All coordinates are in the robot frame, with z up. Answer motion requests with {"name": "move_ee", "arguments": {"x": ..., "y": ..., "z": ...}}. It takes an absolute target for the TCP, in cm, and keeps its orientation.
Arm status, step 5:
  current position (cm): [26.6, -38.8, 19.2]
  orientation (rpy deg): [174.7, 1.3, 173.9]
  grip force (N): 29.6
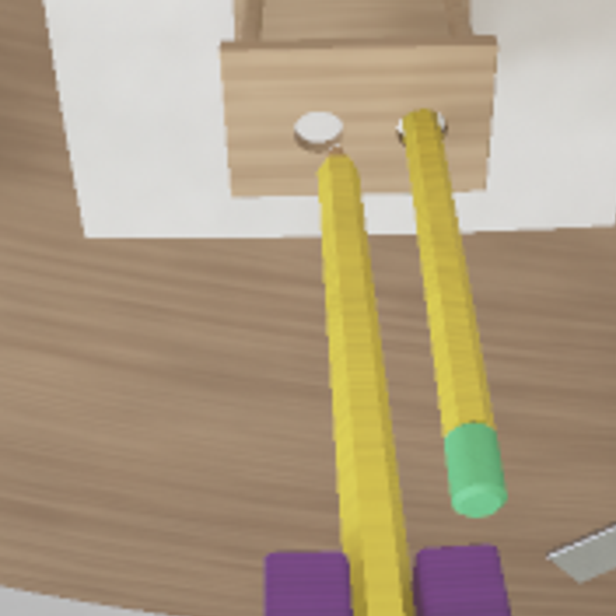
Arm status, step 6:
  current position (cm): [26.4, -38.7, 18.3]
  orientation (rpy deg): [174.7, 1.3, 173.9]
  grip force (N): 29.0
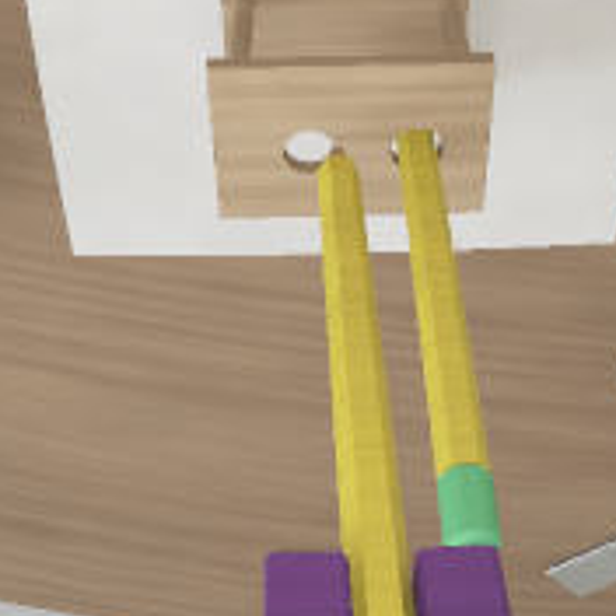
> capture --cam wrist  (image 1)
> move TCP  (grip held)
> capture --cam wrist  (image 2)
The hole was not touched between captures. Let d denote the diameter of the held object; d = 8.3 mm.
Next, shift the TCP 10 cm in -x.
{"name": "move_ee", "arguments": {"x": 16.4, "y": -38.7, "z": 18.3}}
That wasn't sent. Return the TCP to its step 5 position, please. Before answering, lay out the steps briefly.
Now at [26.4, -38.7, 18.3]
Move by [0.2, -0.1, 0.9]
x: 26.4 + 0.2 = 26.6
y: -38.7 - 0.1 = -38.8
z: 18.3 + 0.9 = 19.2
So: {"name": "move_ee", "arguments": {"x": 26.6, "y": -38.8, "z": 19.2}}
